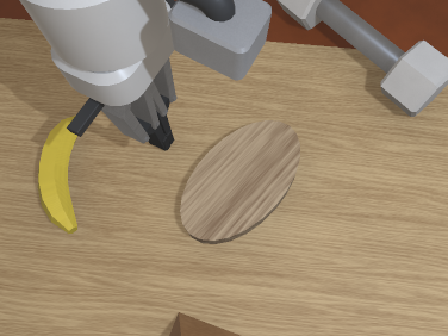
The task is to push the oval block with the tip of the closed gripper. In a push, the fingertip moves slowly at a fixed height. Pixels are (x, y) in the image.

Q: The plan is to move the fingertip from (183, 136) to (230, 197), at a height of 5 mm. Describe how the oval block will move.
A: It slides, and turns counterclockwise by about 30° (seen from above).
